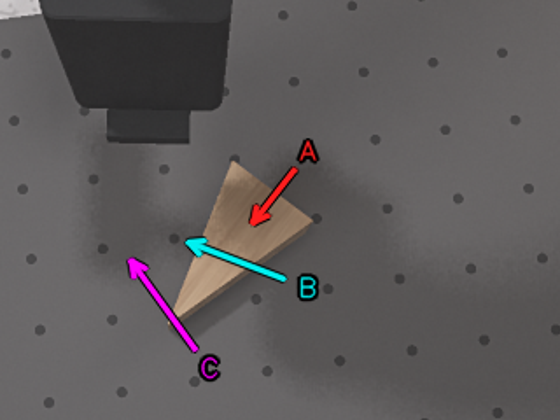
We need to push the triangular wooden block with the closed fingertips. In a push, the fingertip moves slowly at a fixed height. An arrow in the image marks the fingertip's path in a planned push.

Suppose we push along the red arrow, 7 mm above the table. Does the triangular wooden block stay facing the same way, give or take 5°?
Yes
